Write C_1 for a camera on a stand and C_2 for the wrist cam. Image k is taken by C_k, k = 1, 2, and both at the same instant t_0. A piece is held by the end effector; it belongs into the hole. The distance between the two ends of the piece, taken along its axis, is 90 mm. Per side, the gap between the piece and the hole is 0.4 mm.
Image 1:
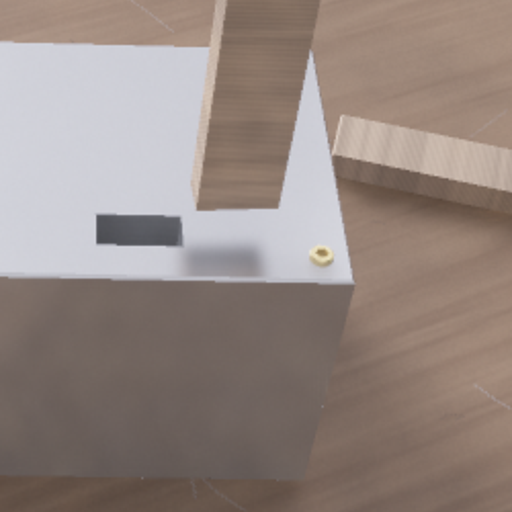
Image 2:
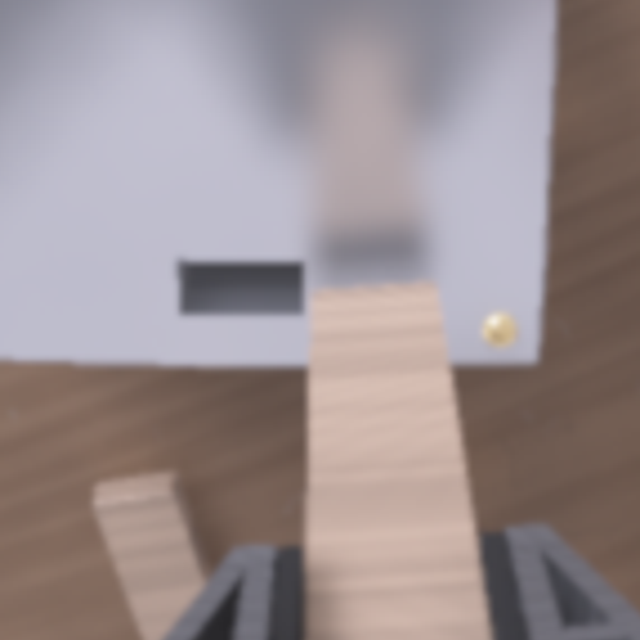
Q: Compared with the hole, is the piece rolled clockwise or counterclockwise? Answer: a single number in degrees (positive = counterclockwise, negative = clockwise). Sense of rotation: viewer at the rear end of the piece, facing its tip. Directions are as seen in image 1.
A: +4.2
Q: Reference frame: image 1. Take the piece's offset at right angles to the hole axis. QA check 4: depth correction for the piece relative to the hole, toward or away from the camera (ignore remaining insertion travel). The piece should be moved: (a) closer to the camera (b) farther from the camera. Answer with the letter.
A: a
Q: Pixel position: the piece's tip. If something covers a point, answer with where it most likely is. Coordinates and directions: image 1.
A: (234, 197)
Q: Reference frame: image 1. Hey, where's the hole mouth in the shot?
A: (139, 230)
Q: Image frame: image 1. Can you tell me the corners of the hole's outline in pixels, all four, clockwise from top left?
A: (95, 214), (181, 215), (183, 246), (96, 244)
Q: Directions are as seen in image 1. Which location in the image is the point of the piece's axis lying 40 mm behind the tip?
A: (264, 18)
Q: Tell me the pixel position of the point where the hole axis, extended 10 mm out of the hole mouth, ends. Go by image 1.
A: (143, 190)
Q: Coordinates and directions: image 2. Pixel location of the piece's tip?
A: (375, 309)
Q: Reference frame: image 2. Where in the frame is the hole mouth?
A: (241, 288)
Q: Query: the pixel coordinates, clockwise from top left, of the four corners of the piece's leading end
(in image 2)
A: (315, 291), (432, 283), (434, 326), (319, 335)
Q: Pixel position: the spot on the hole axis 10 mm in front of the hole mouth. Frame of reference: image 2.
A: (236, 327)
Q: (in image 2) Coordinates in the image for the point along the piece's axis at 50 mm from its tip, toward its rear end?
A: (393, 568)
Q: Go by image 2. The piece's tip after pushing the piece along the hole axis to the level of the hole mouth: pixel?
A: (373, 280)
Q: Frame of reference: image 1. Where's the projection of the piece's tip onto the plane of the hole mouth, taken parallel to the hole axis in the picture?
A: (228, 227)
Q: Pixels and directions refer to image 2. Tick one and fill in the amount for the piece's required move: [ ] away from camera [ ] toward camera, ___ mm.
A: Away from camera, 1.4 mm
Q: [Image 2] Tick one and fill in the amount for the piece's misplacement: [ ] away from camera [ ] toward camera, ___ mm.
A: Toward camera, 1.4 mm
